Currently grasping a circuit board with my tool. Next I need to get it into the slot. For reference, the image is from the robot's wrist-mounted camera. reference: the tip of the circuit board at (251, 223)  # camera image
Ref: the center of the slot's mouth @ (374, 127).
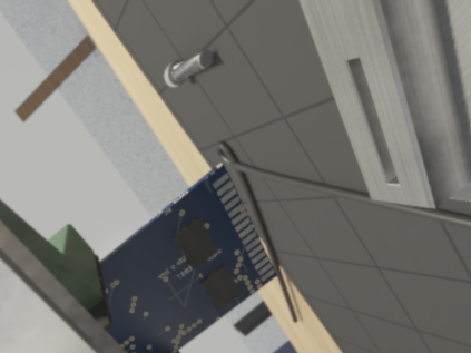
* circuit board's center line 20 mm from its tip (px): (180, 278)
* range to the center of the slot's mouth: 12.8 cm
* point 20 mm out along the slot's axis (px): (303, 187)
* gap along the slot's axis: 38 mm
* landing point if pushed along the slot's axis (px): (393, 100)
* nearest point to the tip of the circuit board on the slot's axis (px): (245, 237)
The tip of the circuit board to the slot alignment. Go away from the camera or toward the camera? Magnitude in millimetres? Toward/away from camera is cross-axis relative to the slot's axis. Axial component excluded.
9 mm away
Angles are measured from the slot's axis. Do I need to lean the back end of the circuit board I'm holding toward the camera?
No.
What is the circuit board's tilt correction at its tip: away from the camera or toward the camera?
The tip needs 2° toward the camera.
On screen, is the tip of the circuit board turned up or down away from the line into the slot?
down
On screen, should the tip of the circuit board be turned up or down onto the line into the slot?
up
